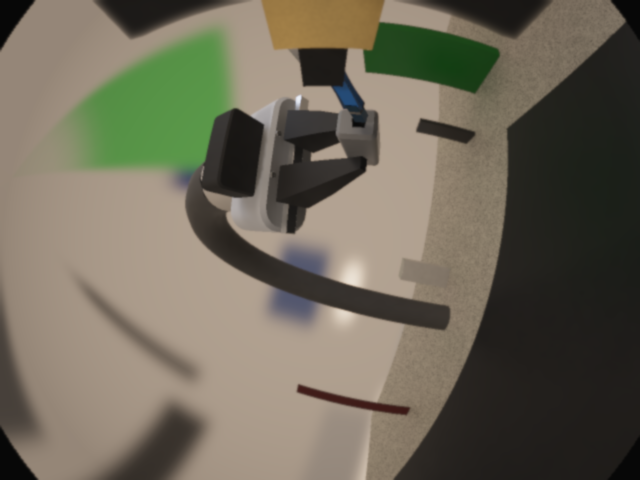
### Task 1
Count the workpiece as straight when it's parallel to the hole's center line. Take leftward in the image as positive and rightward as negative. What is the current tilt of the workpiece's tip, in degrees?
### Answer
-10°
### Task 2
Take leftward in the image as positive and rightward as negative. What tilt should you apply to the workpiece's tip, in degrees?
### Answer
10°
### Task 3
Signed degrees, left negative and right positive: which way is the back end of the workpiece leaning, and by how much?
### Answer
-10°
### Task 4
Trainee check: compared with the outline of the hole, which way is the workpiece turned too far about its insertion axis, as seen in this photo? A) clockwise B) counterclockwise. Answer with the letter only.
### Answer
A
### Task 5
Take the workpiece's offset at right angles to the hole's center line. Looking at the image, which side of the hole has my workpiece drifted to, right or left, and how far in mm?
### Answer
Right, 2 mm
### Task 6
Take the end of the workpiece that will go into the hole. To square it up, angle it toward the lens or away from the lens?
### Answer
Away from the lens
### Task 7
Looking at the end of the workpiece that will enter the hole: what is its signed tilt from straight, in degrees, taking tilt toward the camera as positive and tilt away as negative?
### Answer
6°
